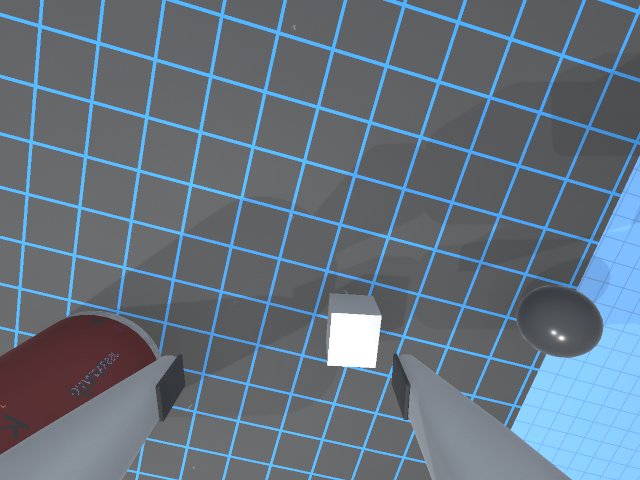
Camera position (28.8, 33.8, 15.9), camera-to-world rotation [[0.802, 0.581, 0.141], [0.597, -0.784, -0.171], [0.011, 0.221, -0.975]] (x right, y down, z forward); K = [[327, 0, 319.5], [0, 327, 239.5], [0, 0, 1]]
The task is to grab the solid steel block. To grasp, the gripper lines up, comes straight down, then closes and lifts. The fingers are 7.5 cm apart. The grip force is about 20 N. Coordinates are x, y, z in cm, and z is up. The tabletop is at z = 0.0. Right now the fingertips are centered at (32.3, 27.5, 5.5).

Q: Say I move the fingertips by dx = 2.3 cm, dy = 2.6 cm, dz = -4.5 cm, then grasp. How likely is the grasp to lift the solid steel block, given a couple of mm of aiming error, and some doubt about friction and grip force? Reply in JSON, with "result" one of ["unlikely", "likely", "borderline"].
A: {"result": "borderline"}

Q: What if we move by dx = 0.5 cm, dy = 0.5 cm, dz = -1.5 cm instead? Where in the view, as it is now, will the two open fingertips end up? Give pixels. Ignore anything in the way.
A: (215, 343) and (401, 342)

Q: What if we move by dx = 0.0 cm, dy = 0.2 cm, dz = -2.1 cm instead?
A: (206, 335) and (383, 334)
